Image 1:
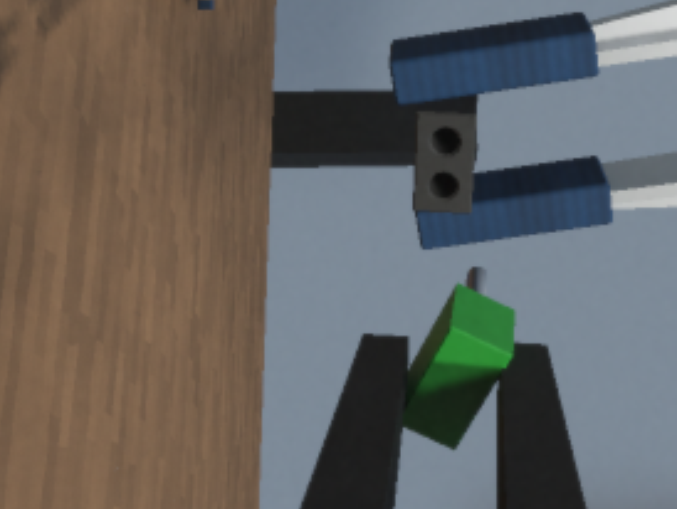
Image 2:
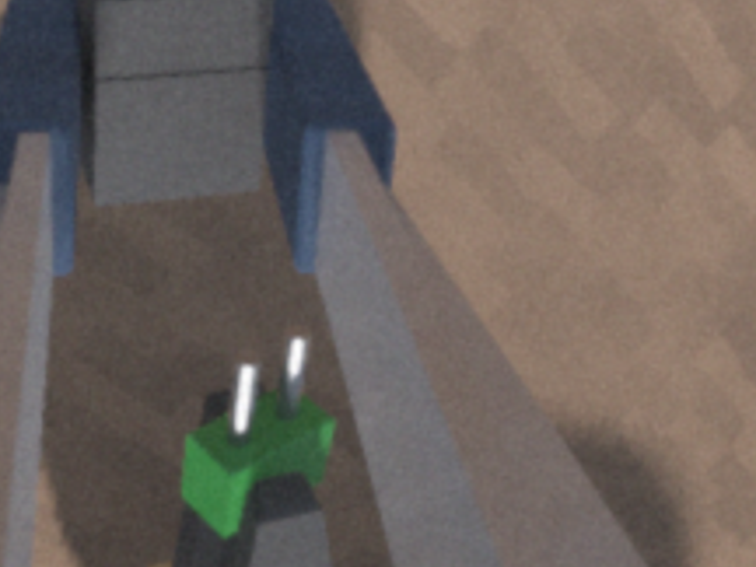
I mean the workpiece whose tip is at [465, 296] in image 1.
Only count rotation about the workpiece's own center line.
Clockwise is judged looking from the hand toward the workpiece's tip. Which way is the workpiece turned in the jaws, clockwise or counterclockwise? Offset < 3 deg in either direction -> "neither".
Clockwise

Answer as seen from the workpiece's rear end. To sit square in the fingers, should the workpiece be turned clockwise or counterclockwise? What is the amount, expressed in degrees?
23 deg counterclockwise

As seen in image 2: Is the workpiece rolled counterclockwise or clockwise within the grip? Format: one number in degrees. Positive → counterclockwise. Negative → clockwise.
23
